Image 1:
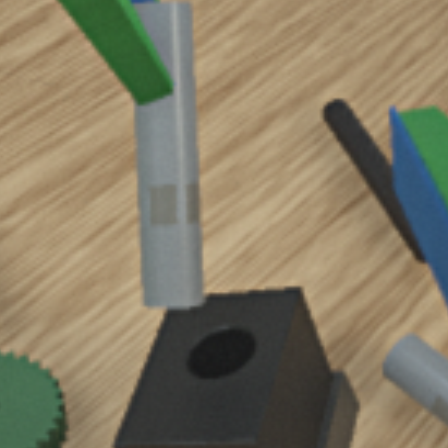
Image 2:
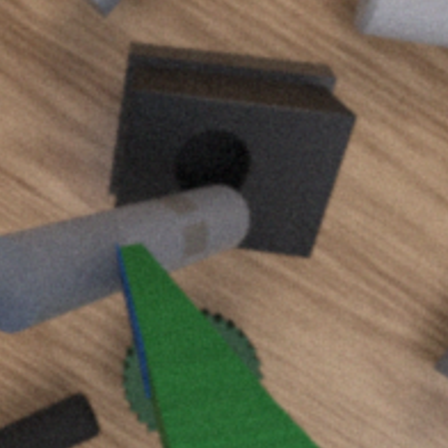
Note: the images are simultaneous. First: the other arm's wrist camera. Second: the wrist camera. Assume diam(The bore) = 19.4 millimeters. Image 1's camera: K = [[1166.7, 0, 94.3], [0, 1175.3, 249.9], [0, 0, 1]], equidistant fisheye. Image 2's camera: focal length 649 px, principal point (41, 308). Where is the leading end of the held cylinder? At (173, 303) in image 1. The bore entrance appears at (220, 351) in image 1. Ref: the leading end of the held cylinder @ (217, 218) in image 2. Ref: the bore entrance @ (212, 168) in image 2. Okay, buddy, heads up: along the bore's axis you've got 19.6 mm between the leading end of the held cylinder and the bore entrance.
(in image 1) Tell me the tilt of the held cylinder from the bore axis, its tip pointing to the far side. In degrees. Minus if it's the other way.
-27

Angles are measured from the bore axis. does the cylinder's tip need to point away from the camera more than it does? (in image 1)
yes

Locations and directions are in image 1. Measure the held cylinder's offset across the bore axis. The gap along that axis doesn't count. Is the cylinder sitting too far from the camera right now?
Yes

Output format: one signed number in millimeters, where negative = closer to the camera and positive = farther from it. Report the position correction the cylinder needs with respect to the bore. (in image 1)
-2

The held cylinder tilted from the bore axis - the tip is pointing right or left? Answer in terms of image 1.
left
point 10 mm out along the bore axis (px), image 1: (208, 324)
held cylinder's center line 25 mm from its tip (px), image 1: (169, 207)
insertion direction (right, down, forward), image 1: [0.37, 0.76, 0.54]
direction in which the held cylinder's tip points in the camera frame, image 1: [0.05, 0.99, 0.11]
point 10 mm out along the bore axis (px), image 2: (214, 180)
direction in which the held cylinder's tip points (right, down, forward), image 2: [0.65, -0.24, 0.72]
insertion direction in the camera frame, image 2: [0.15, -0.50, 0.85]
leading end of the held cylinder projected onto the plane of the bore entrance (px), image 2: (212, 191)
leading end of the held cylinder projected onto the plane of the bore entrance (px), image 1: (197, 356)

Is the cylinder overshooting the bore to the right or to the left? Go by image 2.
left

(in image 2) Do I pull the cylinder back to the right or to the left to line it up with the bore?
right
